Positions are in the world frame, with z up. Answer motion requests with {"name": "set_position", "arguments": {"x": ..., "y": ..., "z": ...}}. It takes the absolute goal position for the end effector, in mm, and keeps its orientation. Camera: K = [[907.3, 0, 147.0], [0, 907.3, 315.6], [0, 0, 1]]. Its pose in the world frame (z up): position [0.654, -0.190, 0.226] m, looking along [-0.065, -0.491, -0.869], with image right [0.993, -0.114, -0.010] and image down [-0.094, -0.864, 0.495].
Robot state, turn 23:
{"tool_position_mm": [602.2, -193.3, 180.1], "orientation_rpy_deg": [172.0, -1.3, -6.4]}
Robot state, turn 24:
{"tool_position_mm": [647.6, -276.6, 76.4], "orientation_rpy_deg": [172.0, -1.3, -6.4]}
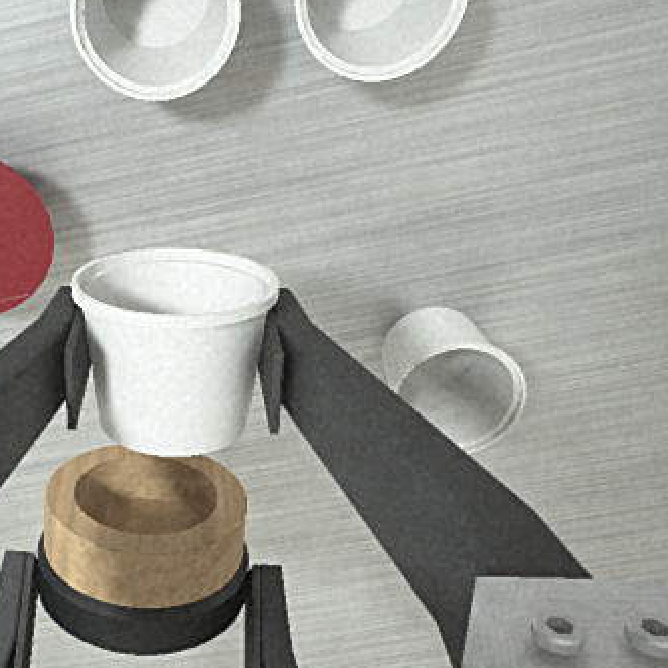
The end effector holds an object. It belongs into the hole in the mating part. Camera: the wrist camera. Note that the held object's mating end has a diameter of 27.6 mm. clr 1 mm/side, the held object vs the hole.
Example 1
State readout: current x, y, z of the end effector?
[647.6, -276.6, 76.4]

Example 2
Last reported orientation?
[172.0, -1.3, -6.4]
